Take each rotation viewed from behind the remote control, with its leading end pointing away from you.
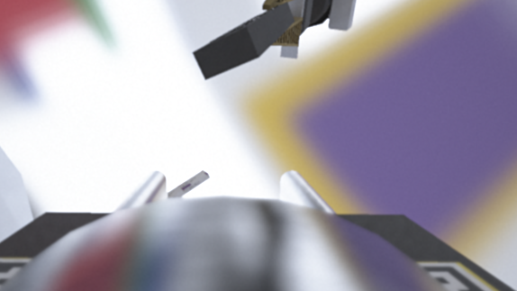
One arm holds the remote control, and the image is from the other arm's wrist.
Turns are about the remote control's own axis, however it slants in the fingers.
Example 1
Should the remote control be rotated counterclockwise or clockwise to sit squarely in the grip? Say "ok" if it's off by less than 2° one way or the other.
counterclockwise

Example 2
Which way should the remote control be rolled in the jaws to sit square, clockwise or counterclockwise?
counterclockwise

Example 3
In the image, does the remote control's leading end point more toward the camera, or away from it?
toward
